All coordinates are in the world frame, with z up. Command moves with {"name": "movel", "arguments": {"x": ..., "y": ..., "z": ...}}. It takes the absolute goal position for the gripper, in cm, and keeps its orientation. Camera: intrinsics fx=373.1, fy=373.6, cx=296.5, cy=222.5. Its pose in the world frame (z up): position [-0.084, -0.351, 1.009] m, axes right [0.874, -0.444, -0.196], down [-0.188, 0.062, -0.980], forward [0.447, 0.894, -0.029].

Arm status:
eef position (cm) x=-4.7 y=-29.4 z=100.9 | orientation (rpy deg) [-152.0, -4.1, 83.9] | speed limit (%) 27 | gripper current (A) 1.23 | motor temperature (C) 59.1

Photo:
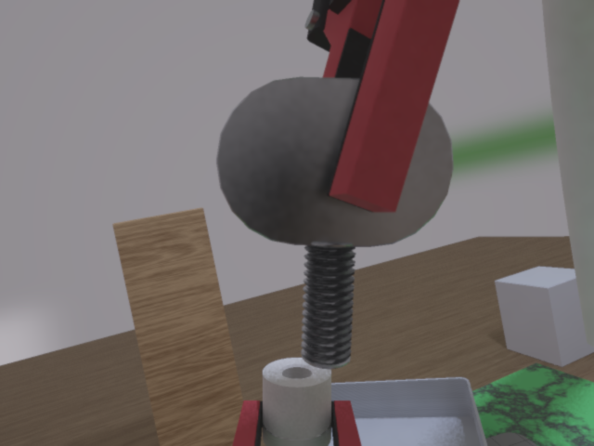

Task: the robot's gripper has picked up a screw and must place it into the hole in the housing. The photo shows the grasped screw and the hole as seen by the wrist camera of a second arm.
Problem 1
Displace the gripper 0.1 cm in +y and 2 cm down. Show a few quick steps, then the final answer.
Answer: Now at x=-4.7 y=-29.4 z=100.9
Move by x=0.0 y=0.1 z=-2.0
x: -4.7 + 0.0 = -4.7
y: -29.4 + 0.1 = -29.3
z: 100.9 - 2.0 = 98.9
So: {"name": "movel", "arguments": {"x": -4.7, "y": -29.3, "z": 98.9}}
